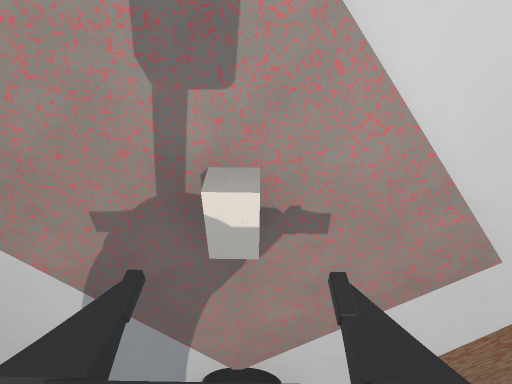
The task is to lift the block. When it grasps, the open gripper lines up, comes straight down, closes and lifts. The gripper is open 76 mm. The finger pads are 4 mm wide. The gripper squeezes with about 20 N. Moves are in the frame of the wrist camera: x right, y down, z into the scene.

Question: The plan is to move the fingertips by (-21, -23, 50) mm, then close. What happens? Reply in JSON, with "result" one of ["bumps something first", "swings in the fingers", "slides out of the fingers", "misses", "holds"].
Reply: {"result": "holds"}

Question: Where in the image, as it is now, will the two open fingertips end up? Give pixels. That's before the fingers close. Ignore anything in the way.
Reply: (140, 211) and (270, 212)

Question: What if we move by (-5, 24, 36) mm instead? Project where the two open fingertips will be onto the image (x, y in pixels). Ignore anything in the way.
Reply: (161, 299) and (303, 301)

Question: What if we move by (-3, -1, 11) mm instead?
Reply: (147, 264) and (316, 266)

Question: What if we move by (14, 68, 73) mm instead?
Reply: (206, 346) and (321, 348)

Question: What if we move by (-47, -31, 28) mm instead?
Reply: (74, 198) and (222, 199)
